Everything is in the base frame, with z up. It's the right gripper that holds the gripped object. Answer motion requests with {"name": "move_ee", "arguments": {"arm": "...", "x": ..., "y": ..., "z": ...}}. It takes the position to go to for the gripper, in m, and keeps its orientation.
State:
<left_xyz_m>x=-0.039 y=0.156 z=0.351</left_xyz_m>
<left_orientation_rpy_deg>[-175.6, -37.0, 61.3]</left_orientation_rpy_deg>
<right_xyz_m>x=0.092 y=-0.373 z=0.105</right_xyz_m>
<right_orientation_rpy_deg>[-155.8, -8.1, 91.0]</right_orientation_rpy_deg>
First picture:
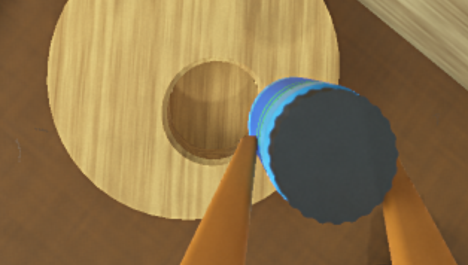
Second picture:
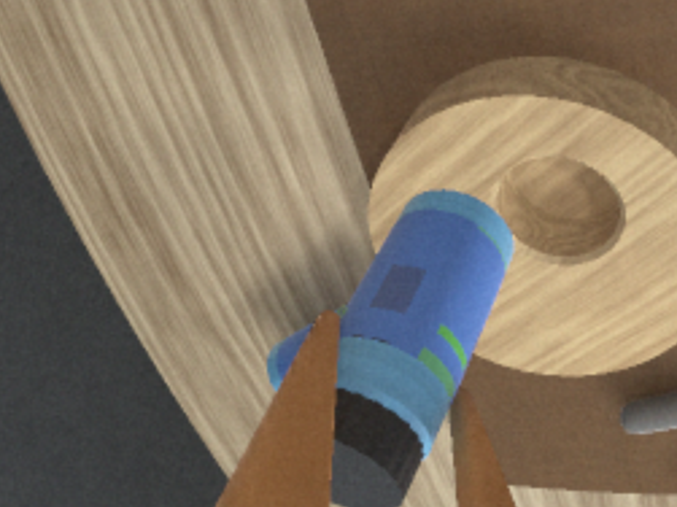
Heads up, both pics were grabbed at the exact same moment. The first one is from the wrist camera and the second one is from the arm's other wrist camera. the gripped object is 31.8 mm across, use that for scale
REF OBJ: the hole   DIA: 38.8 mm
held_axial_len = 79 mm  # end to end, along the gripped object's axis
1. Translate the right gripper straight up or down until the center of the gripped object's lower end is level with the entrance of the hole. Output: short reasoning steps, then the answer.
Now at x=0.092 y=-0.373 z=0.105
Move by x=0.000 y=0.000 z=-0.034
x: 0.092 + 0.000 = 0.092
y: -0.373 + 0.000 = -0.373
z: 0.105 - 0.034 = 0.071
Answer: {"name": "move_ee", "arguments": {"arm": "right", "x": 0.092, "y": -0.373, "z": 0.071}}
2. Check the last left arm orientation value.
[-175.6, -37.0, 61.3]
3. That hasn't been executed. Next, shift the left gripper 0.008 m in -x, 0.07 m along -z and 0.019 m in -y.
{"name": "move_ee", "arguments": {"arm": "left", "x": -0.047, "y": 0.137, "z": 0.281}}
